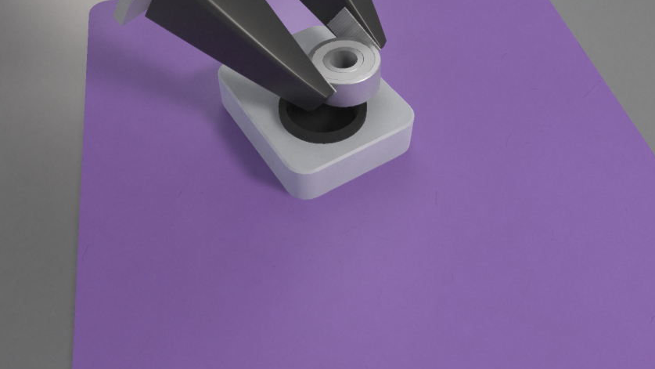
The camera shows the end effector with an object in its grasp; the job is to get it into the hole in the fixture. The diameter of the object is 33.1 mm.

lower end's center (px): x=344, y=82
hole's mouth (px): x=322, y=105
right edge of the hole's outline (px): x=359, y=105
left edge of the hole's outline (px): x=285, y=104
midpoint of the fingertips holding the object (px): x=349, y=77
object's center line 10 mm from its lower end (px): x=343, y=65
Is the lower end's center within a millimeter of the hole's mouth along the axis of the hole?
no
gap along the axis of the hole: 4.6 mm
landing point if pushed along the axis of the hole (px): x=343, y=89
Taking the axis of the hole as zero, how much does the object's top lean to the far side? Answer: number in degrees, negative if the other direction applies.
3
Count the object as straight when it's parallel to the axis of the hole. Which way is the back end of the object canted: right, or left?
It's canted left.
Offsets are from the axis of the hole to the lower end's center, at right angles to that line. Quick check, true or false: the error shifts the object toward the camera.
False
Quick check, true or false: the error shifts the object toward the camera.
False
